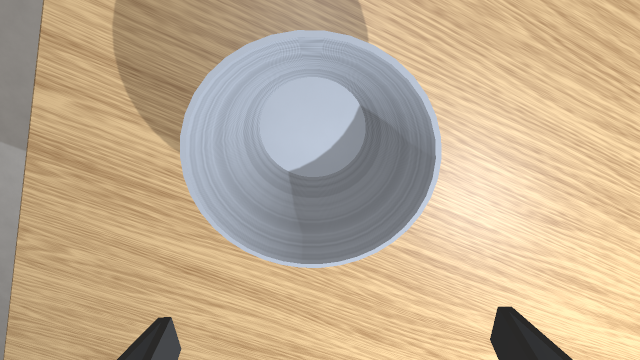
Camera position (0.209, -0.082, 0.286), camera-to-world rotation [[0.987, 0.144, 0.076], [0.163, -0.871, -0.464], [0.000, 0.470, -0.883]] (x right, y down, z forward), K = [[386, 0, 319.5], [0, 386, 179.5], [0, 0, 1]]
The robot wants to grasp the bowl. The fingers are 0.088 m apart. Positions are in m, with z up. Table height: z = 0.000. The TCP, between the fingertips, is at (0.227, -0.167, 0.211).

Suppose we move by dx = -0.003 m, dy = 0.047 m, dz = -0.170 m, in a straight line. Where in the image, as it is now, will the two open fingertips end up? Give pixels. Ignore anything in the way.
(261, 52) and (406, 45)

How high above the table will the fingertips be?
0.041 m

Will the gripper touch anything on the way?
Yes.
